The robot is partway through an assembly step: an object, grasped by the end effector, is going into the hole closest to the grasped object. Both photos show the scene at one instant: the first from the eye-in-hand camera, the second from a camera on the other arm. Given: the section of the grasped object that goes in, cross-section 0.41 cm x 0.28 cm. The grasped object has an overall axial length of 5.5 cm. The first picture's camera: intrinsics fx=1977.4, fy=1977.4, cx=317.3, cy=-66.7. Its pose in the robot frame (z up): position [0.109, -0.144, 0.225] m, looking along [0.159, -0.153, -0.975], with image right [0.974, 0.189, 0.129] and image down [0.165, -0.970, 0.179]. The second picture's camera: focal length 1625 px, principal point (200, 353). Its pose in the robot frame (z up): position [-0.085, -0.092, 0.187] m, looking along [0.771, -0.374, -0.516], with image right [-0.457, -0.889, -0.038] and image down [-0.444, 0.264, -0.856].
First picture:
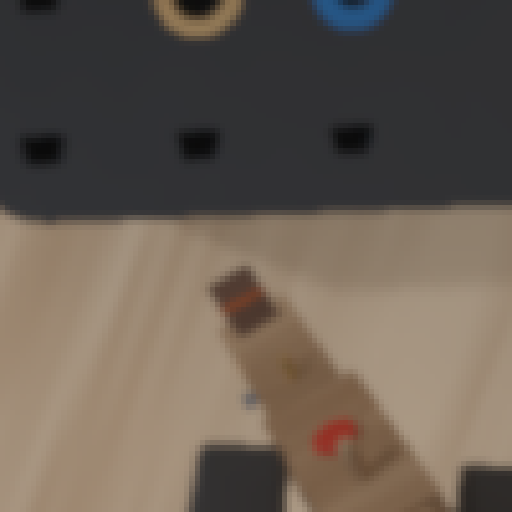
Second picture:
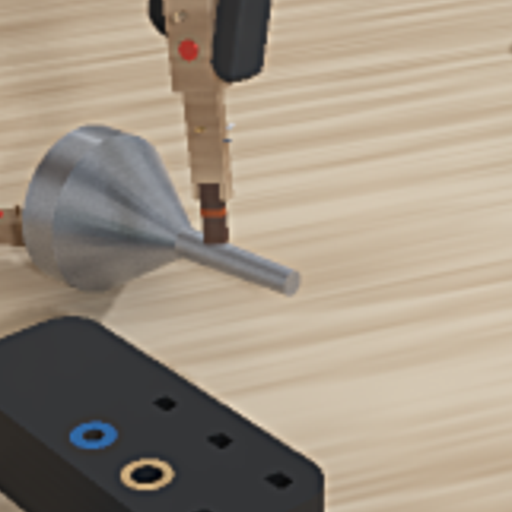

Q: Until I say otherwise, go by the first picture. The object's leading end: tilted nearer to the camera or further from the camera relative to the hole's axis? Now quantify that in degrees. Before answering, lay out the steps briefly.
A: Leading end at (232, 287)
30 mm back along its center line: (339, 450)
If it were straight, that would be at (268, 434)
The difference has a component of 37.1 px further from the camera
At about 12.79 px/mm, that's 37.1 / 12.79 = 2.9 mm
Its rear end leans asin(2.9 / 30) = 6° that way, so its leading end points nearer to the camera
Final answer: nearer, 6°
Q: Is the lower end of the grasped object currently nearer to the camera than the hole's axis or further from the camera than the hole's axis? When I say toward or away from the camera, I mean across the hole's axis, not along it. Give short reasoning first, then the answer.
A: The first picture: leading end at (232, 287), hole at (199, 145)
The second picture: leading end at (217, 242), hole at (220, 440)
Let g be the gap along the axis, d the offset away from the first picture's camera, and s the offset to the right in the first picture
s ≈ -0.1 mm
In the first picture it looks 12.7 mm out along the axis: 0.29 g + 0.96 d = 12.7
In the second picture it looks 33.5 mm out along the axis: 0.83 g + 0.43 d + 0.36 s = 33.5
Solving: g = 39.8 mm, d = 1.2 mm
Final answer: further
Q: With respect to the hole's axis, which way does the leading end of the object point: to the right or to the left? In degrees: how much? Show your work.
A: Leading end at (232, 287)
30 mm back along its center line: (339, 450)
If it were straight, that would be at (268, 434)
The difference has a component of 64.4 px to the right
At about 13.81 px/mm, that's 64.4 / 13.81 = 4.7 mm
Its rear end leans asin(4.7 / 30) = 9° that way, so its leading end points to the left
Final answer: left, 9°
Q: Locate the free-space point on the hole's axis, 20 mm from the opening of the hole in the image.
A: (213, 203)
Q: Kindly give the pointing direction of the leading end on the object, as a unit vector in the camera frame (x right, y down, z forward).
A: [-0.30, -0.23, 0.93]
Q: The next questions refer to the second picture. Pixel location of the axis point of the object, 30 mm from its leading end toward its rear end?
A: (200, 66)
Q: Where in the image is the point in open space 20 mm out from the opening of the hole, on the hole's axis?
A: (216, 345)
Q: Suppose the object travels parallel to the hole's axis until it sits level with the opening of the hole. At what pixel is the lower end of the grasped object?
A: (224, 437)
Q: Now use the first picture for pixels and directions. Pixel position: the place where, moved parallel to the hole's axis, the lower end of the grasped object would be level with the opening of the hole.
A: (200, 155)
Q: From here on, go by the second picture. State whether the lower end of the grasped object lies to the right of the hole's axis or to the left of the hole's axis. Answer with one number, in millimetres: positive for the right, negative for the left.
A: 0.8
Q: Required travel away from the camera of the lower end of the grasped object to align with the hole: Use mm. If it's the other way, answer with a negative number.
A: -0.8
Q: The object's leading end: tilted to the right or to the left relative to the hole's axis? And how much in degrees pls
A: right, 3°
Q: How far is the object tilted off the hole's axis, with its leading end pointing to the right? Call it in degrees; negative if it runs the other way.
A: 3
